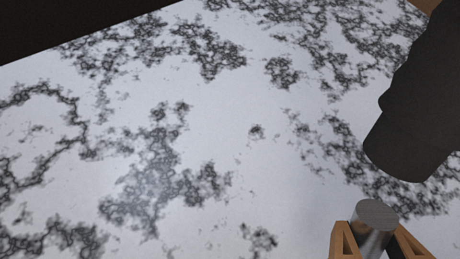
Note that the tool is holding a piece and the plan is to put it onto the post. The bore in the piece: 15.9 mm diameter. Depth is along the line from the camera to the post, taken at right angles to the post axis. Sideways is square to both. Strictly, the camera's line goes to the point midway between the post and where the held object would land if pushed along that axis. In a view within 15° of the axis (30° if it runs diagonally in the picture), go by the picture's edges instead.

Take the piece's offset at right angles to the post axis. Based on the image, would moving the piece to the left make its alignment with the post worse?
Yes

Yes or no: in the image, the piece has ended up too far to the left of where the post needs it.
Yes

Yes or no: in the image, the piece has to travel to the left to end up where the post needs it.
No

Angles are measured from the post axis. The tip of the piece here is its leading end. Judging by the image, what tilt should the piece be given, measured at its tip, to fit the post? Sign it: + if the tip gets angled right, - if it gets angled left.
10.4°

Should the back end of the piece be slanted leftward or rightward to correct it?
It should be slanted leftward.

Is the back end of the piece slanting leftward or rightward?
It slants rightward.

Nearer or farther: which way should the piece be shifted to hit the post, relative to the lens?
Farther

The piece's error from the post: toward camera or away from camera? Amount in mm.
Toward camera, 4 mm.

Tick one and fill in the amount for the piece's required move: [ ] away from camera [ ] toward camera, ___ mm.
Away from camera, 4 mm
